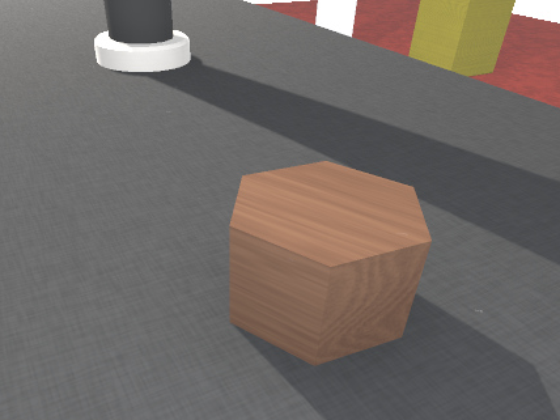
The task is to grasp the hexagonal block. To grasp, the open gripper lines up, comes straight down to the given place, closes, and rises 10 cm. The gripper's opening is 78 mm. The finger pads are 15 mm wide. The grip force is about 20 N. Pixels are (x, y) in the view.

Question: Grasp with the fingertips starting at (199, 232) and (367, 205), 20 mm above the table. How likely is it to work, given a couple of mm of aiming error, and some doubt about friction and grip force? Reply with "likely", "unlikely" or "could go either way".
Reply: could go either way
